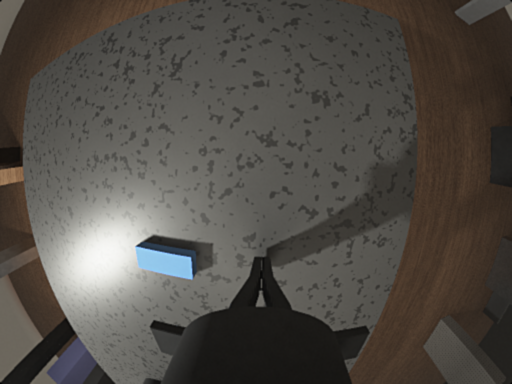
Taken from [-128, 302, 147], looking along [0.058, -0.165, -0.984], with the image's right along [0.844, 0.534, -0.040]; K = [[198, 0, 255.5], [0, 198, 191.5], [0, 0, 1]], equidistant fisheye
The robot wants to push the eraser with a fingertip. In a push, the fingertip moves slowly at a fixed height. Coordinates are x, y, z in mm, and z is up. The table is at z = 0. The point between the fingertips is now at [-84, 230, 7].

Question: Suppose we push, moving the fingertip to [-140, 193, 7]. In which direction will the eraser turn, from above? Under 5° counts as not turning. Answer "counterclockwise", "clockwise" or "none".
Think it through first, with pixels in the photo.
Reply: The push goes from [261, 266] to [183, 262].
In the photo, it goes mostly left.
The center of mass is at [165, 260].
The push's line passes through the center of mass.
Pushing left, through the center of mass, slides it with almost no turn.
Answer: none

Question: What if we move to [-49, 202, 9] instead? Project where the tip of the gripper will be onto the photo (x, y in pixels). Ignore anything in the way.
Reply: [277, 305]
